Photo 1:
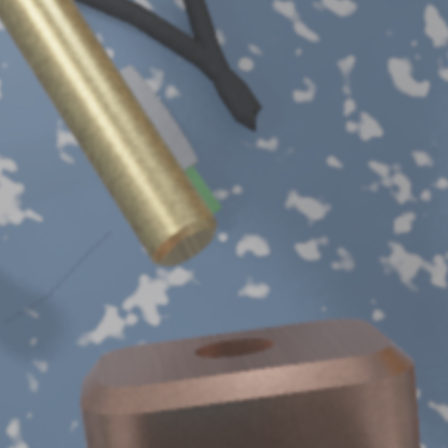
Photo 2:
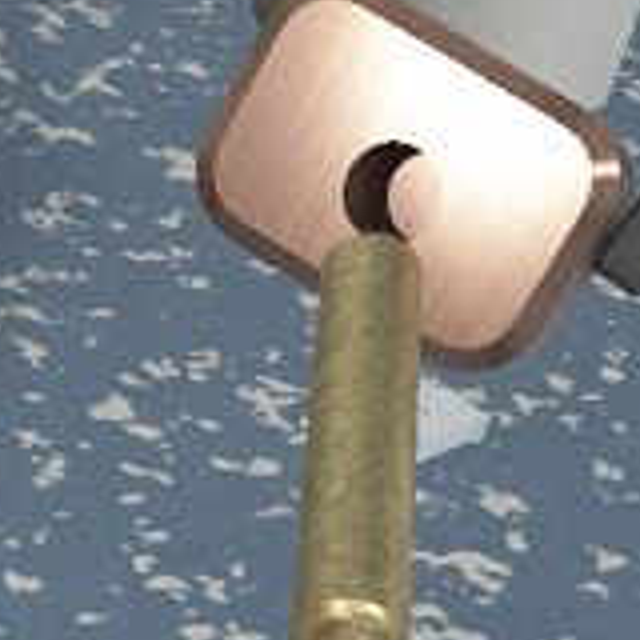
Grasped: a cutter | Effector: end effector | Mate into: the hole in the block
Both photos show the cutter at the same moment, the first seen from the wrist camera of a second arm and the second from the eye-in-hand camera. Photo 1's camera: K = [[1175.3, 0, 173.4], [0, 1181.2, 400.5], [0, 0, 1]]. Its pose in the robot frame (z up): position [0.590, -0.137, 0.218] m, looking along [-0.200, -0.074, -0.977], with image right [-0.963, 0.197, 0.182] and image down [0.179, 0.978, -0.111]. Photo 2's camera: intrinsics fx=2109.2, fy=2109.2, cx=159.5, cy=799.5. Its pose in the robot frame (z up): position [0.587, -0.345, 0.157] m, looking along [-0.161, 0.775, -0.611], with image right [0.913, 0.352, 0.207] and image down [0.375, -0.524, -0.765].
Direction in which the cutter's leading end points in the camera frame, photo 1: [0.51, 0.83, -0.23]
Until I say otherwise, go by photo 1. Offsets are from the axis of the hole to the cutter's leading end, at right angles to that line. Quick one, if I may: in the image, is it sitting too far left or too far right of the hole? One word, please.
left
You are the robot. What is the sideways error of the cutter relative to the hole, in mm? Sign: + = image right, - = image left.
-4.0 mm
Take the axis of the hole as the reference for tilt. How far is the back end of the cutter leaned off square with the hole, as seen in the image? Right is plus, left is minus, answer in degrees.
-25°
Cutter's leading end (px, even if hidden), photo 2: [371, 269]
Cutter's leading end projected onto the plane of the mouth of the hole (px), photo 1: [200, 342]
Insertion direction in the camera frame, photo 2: [0.27, -0.25, 0.93]
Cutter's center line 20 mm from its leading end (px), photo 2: [362, 415]
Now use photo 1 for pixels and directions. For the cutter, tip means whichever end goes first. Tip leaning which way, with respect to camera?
Toward the camera.
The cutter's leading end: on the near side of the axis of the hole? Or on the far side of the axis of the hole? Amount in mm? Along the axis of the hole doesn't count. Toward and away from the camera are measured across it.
Far side, 5.6 mm
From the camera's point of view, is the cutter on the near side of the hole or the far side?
The far side.
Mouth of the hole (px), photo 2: [392, 193]
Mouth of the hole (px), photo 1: [234, 347]
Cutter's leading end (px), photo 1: [189, 248]
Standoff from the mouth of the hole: 11.7 mm
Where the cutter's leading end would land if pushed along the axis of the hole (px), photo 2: [392, 268]
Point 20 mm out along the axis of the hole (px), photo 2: [354, 188]
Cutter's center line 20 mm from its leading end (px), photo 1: [106, 120]
